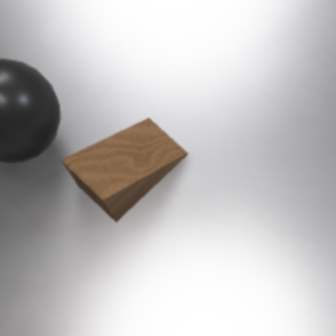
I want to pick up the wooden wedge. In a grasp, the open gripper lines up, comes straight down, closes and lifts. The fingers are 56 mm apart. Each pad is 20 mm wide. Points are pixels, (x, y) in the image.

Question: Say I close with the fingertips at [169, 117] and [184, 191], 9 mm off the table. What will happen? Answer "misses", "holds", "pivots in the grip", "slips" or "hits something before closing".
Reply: slips
